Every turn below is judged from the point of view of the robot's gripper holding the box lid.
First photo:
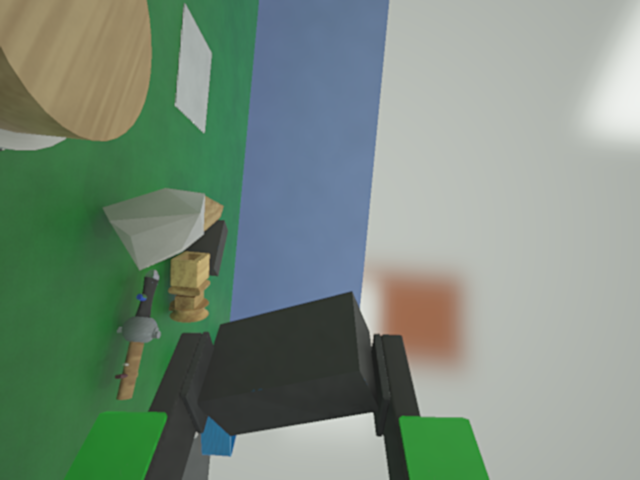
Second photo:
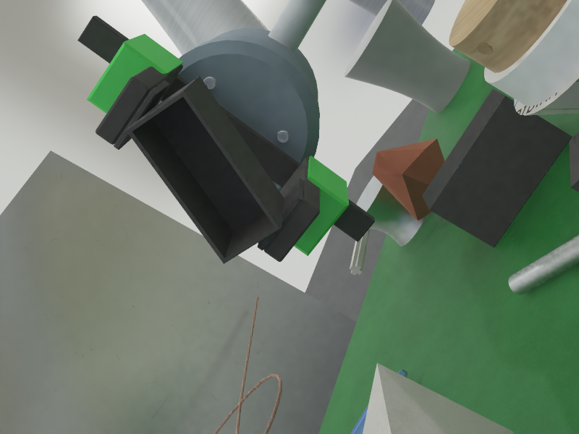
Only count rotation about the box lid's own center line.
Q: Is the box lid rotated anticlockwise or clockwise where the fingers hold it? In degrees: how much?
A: Anticlockwise, 20 deg
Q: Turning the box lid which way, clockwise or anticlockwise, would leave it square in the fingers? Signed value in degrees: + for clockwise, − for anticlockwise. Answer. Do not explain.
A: 20
